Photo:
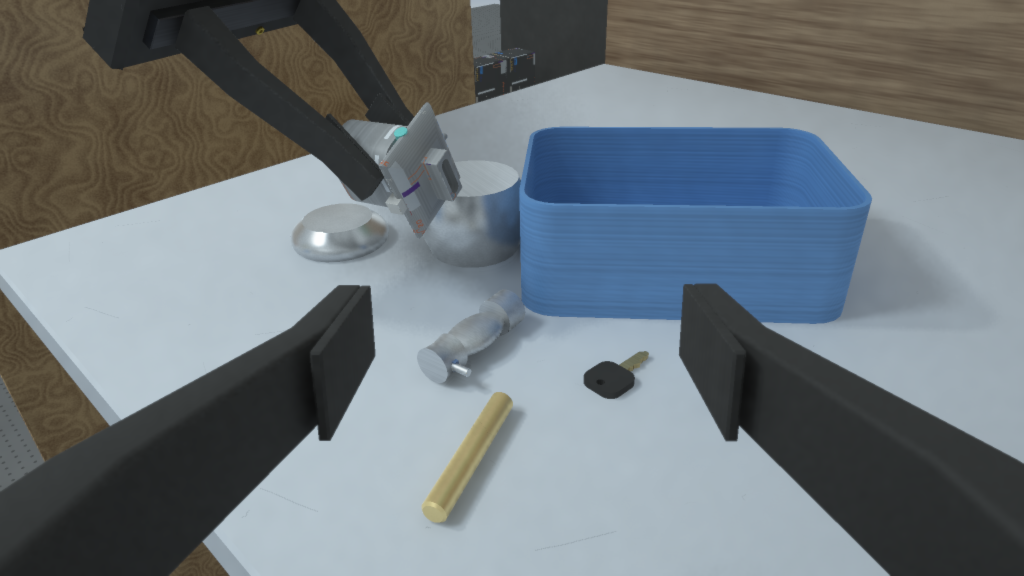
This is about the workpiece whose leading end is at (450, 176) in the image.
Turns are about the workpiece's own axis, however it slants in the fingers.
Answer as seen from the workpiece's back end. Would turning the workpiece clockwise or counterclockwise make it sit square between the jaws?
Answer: counterclockwise

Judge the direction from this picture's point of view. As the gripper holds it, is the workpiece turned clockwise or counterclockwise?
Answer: counterclockwise

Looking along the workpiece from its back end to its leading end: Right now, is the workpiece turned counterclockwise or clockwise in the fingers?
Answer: clockwise

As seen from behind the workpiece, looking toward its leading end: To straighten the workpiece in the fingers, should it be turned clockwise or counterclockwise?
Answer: counterclockwise
